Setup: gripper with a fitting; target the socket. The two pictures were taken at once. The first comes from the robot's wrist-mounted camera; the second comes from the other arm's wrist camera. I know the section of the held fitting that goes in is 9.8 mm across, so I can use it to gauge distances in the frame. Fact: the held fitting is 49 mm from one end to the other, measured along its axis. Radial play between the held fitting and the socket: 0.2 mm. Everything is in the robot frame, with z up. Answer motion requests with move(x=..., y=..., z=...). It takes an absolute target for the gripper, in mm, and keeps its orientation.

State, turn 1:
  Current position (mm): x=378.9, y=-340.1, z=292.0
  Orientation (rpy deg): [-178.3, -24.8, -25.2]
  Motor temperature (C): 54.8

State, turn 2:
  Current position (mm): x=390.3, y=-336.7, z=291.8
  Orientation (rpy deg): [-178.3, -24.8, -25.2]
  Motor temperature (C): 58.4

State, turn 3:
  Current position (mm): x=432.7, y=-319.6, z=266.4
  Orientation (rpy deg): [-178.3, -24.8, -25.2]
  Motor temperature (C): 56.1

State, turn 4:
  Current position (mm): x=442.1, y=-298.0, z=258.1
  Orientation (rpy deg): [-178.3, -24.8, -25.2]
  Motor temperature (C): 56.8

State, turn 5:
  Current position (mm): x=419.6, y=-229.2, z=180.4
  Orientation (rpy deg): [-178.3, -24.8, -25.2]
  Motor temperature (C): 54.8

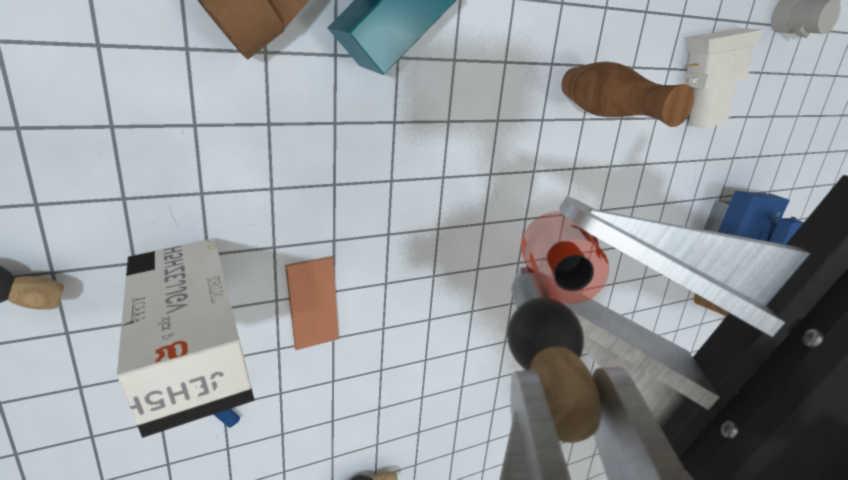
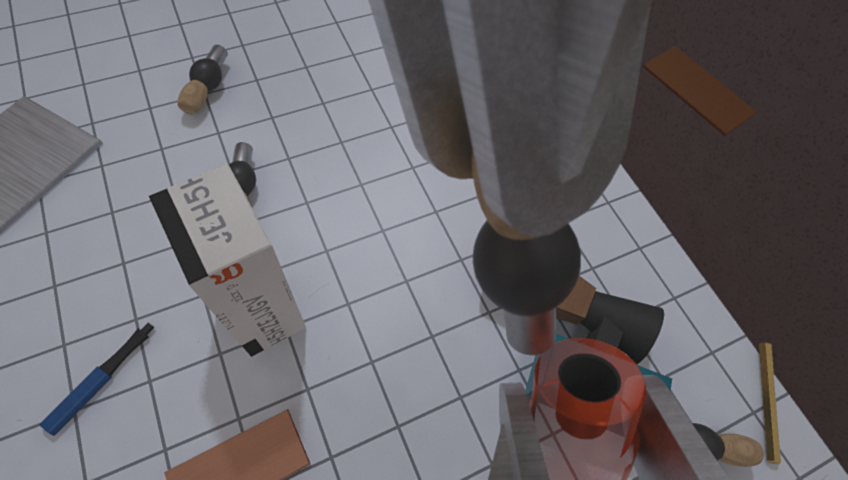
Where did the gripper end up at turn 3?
x=432.7, y=-319.6, z=266.4
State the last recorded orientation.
[-178.3, -24.8, -25.2]
